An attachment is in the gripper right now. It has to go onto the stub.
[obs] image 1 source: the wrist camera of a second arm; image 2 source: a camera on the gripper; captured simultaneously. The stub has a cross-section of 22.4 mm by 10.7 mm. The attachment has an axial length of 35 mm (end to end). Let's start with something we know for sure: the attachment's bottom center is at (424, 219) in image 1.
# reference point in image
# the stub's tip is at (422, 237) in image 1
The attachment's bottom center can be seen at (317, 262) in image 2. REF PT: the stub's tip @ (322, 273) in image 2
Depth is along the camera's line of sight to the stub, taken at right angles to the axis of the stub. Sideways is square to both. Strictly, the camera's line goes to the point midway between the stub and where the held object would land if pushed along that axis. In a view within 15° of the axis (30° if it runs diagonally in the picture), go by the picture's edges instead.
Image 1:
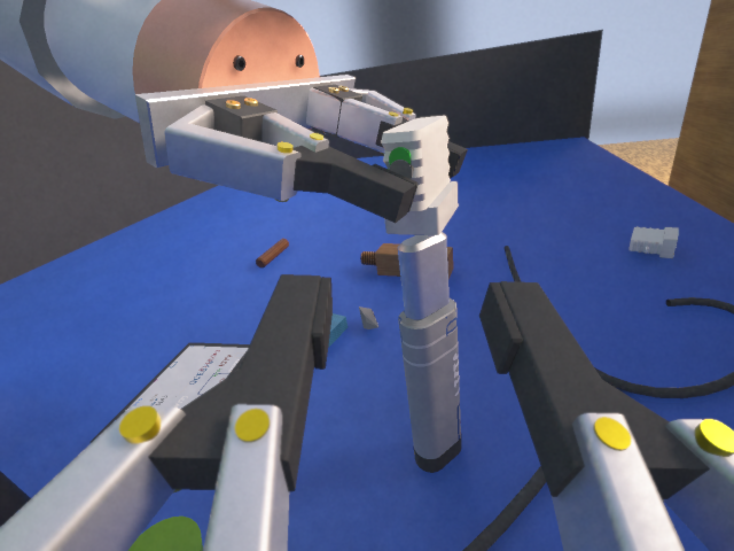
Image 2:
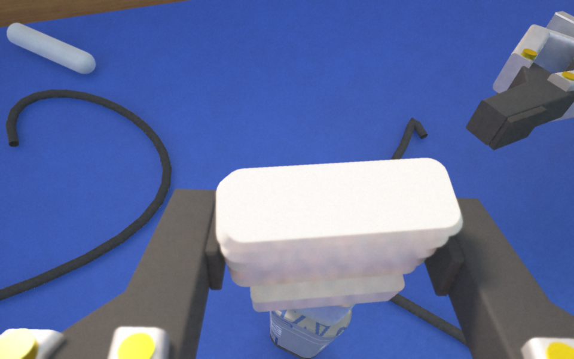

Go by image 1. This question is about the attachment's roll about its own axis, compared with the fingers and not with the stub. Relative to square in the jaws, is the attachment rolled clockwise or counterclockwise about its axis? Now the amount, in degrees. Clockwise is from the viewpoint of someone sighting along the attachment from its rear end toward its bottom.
6° counterclockwise
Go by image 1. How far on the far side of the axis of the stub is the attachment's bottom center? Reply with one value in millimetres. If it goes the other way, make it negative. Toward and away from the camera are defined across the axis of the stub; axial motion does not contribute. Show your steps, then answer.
Image 1: bottom at (424, 219), stub at (422, 237)
Image 2: bottom at (317, 262), stub at (322, 273)
Let g be the gap along the axis, d the offset away from image 1's camera, and s the offset to the right in image 1
s ≈ 1.3 mm
In image 1 it looks 6.8 mm out along the axis: 0.92 g + 0.39 d = 6.8
In image 2 it looks 1.8 mm out along the axis: 0.29 g - 0.71 d + 0.64 s = 1.8
Solving: g = 6.8 mm, d = 1.4 mm
Answer: 1.4
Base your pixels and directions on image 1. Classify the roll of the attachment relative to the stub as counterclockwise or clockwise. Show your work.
Across its bottom, its midline runs from (399, 218) to (449, 219)
Matched to the stub, that would run from (406, 214) to (443, 224)
So it's rolled about 30° counterclockwise
Answer: counterclockwise
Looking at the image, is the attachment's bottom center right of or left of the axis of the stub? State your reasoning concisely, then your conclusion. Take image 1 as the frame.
Bottom at (424, 219), stub at (422, 237)
Gap along the axis ≈ 6.8 mm
Pushed straight on, it lands at (425, 235)
Its miss has a component of 3.3 px right
Scale that way ≈ 2.53 px/mm
Offset = 3.3 / 2.53 = 1.3 mm
Answer: right
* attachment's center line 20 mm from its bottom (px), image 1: (420, 168)
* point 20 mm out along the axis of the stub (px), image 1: (418, 187)
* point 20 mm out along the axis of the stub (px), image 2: (333, 247)
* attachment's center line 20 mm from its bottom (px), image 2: (328, 232)
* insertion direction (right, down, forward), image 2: [-0.03, 0.48, 0.87]
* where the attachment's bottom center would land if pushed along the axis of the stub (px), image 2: (315, 270)
